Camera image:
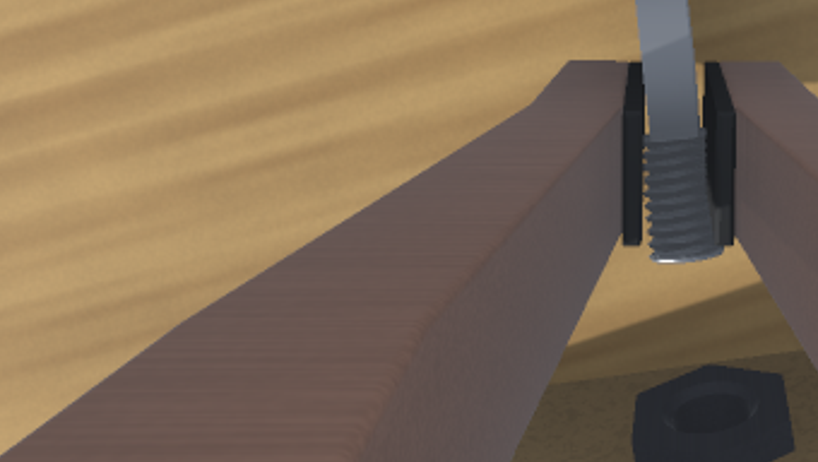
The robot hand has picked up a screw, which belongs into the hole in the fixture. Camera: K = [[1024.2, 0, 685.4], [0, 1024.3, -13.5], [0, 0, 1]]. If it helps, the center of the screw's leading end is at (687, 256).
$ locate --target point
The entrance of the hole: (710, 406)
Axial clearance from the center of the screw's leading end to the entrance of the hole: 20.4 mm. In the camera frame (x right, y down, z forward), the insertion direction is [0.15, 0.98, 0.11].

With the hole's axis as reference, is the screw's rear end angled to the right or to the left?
Right
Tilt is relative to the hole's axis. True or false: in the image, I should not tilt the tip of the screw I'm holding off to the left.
True
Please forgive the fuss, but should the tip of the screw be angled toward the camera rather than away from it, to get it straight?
No
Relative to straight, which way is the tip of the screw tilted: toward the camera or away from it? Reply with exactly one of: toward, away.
toward
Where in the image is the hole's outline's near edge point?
(713, 427)
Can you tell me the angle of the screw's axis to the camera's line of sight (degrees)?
80 degrees
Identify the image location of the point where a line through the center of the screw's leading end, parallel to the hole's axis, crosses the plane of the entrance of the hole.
(710, 406)
